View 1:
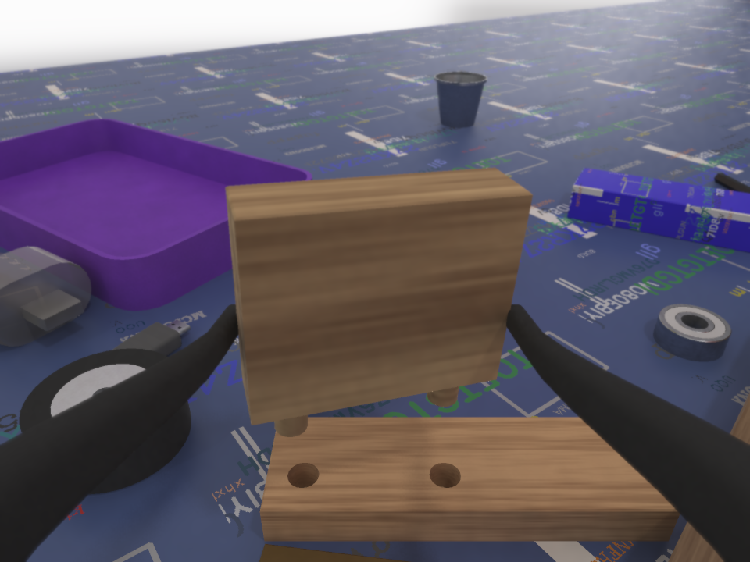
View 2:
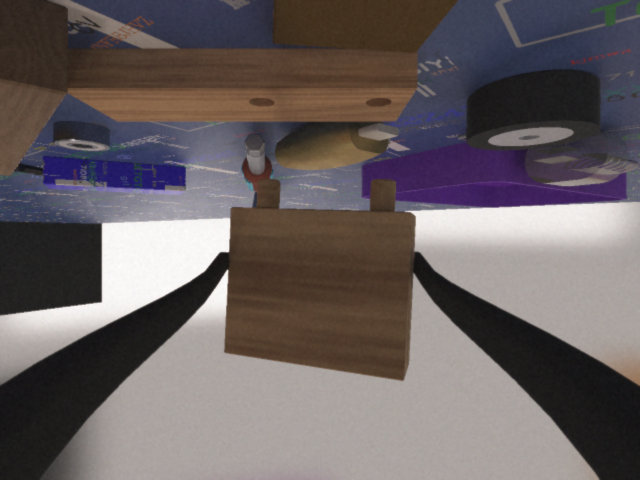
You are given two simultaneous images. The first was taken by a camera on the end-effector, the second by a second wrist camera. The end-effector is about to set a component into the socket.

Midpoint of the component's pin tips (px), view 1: [369, 411]
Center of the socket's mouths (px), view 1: [374, 475]
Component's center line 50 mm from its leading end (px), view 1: [380, 216]
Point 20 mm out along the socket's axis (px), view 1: [374, 418]
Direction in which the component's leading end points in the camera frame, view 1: [-0.05, 0.86, 0.51]
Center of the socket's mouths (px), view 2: [320, 102]
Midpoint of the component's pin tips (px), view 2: [323, 180]
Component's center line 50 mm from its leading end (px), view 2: [316, 341]
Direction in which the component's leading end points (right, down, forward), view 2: [0.05, -1.00, -0.01]
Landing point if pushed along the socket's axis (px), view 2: [323, 99]
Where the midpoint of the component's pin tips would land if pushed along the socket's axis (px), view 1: [370, 484]
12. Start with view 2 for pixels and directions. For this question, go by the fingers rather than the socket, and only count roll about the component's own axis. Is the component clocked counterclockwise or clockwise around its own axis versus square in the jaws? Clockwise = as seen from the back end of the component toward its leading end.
Counterclockwise
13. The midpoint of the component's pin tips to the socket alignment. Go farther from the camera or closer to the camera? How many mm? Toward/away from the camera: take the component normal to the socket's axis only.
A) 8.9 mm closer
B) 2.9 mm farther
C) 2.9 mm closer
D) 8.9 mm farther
B
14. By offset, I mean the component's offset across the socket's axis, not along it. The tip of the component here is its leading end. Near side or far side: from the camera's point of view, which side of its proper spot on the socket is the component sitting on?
Near side
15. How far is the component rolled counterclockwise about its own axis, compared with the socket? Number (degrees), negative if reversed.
+18
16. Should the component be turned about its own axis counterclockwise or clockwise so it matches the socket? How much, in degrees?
Clockwise, 18°
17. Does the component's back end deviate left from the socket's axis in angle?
Yes
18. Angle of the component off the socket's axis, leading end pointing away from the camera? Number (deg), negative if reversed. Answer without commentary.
-1
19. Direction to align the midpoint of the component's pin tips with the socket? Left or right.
Left
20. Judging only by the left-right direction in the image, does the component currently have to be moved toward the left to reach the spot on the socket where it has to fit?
Yes
